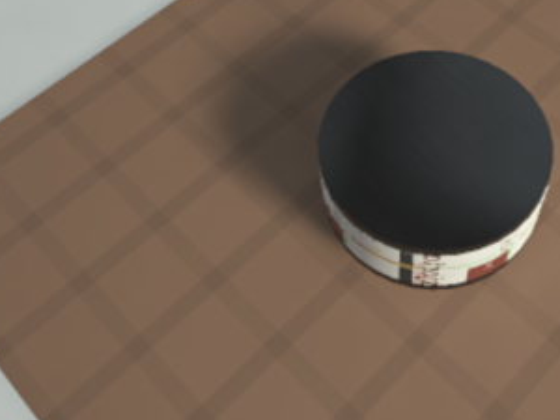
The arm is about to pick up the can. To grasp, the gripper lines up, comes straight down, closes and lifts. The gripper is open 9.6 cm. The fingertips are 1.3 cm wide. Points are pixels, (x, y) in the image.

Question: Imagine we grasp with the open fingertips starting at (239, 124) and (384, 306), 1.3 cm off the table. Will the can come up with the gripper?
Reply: No.
